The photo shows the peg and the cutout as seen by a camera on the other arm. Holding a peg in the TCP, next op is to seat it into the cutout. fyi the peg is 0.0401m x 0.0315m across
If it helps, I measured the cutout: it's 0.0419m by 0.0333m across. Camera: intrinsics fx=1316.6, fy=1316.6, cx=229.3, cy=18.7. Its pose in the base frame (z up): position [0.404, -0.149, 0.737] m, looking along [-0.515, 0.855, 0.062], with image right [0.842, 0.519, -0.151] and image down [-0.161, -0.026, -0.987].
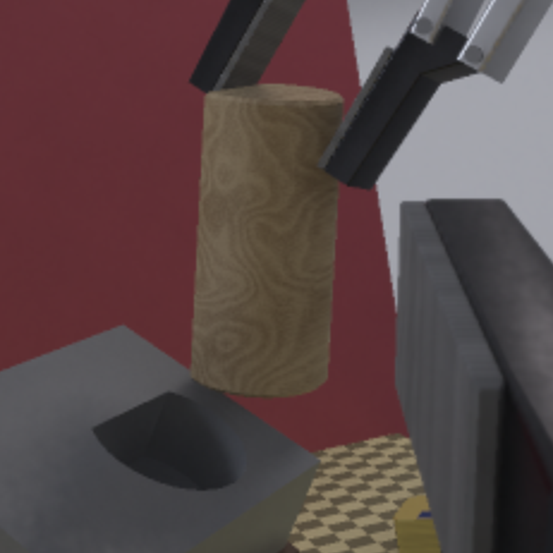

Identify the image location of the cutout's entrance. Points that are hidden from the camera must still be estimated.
(168, 435)
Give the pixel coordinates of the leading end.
(256, 373)
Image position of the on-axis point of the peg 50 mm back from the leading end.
(265, 197)
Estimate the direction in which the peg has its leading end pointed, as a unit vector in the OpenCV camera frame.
[-0.05, 1.00, 0.07]
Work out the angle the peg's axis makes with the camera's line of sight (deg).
71°
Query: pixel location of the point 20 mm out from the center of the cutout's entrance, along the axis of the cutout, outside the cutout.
(194, 367)
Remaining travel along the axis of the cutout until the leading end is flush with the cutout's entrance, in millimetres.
3.6 mm
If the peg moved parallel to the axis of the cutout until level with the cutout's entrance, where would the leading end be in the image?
(251, 384)
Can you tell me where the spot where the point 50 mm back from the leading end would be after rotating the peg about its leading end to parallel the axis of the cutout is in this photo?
(318, 216)
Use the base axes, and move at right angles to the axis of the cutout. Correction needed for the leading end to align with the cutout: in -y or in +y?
-y
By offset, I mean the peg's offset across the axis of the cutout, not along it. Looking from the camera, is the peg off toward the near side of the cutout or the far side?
Far side
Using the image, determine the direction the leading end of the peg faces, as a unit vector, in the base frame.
[-0.24, 0.01, -0.97]
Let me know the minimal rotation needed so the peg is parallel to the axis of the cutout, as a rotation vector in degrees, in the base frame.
[0, 19, 0]
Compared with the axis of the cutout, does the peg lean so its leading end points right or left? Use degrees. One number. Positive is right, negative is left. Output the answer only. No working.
18
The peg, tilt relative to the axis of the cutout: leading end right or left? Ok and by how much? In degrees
Right, 18°
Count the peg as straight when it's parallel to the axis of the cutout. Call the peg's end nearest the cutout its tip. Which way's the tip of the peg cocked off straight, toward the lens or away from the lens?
Toward
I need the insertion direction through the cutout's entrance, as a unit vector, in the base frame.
[-0.55, 0.00, -0.84]
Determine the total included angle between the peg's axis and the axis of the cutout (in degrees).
19°
